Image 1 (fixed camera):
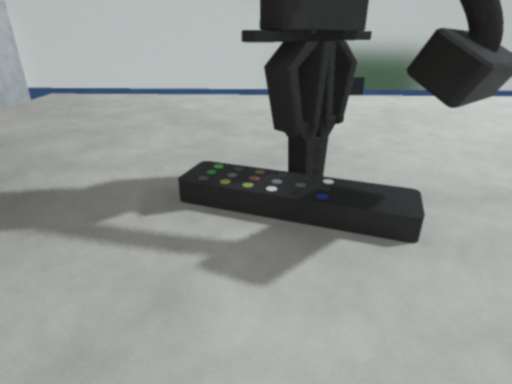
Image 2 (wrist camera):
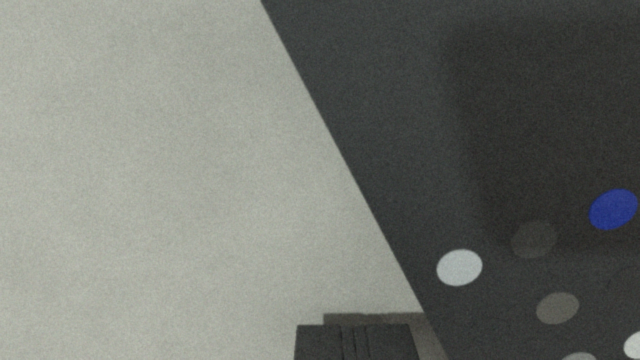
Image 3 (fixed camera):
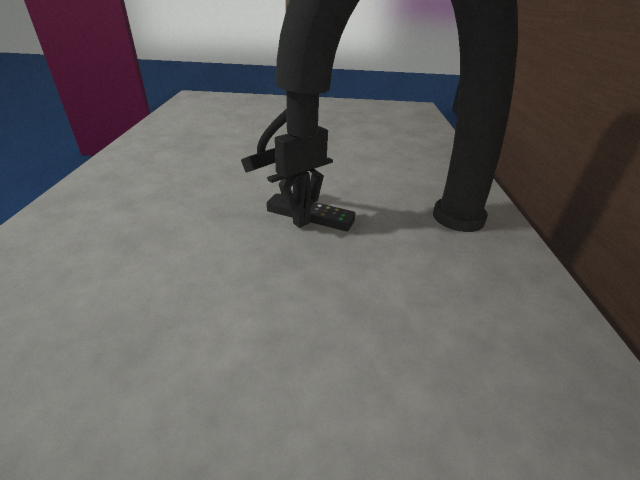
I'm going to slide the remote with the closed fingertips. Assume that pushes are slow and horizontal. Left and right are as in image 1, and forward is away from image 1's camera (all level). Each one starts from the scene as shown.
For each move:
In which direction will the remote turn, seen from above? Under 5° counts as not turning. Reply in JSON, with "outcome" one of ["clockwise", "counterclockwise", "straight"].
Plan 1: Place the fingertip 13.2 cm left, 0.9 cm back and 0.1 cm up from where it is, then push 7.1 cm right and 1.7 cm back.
{"outcome": "straight"}
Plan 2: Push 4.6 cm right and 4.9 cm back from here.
{"outcome": "clockwise"}
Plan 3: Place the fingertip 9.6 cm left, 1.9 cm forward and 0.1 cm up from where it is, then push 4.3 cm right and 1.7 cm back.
{"outcome": "straight"}
